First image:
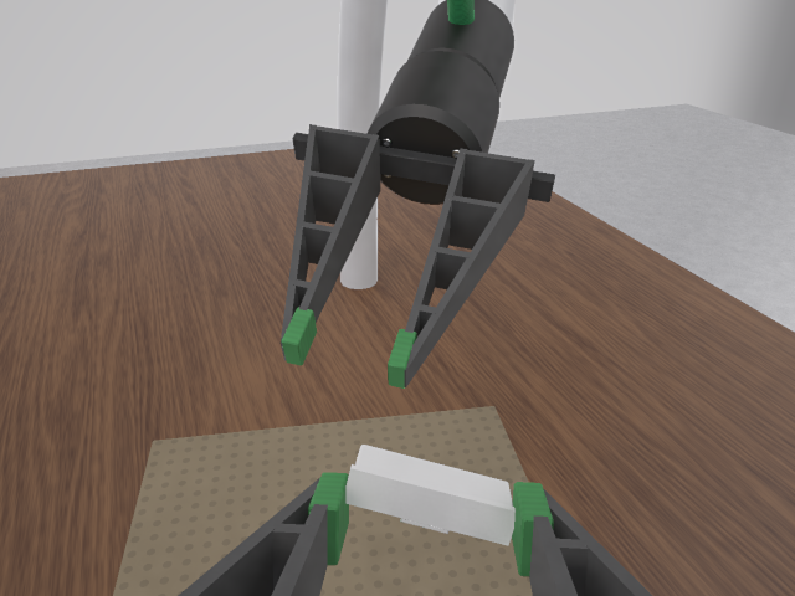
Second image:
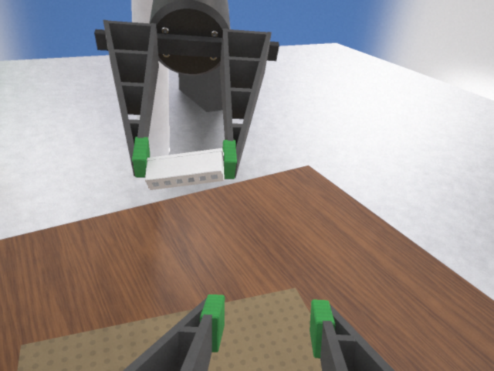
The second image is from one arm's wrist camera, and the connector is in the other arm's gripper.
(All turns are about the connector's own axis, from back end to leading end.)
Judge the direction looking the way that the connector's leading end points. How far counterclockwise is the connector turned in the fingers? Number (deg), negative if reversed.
-13
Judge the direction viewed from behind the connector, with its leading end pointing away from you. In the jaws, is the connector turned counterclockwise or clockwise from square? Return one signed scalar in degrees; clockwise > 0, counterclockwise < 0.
13
